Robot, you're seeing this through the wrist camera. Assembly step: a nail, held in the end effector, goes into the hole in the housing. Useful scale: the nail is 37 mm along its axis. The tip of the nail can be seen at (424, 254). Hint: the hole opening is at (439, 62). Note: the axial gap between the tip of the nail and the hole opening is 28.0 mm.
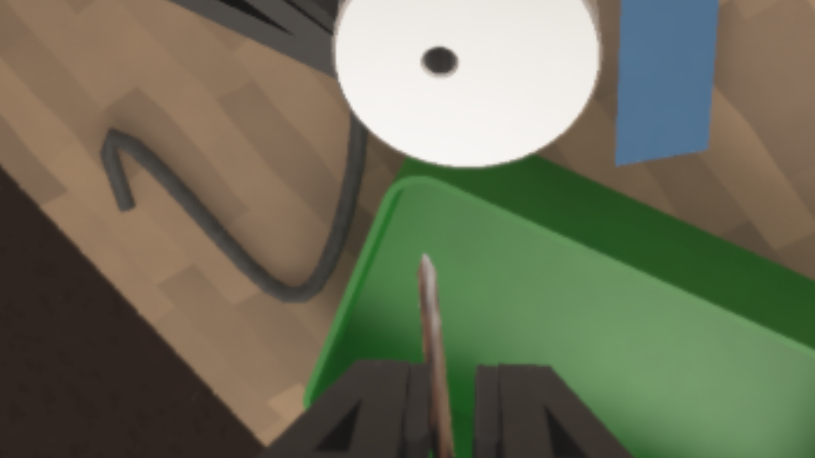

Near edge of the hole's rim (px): (440, 48)
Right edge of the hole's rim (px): (455, 63)
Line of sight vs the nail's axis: 40.6°
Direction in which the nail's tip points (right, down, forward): [-0.08, -0.59, 0.81]
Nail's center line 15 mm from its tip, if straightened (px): (418, 356)
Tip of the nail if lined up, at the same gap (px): (430, 209)
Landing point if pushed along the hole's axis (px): (434, 104)
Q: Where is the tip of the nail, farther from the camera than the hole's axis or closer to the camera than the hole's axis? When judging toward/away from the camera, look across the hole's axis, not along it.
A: Farther
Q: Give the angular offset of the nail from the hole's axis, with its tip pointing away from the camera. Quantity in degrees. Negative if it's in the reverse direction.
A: +0.4
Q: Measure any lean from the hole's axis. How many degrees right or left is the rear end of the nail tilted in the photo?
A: 5.6° right.
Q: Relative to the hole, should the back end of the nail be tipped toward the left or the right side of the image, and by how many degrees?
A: Toward the left side, 5.6 degrees
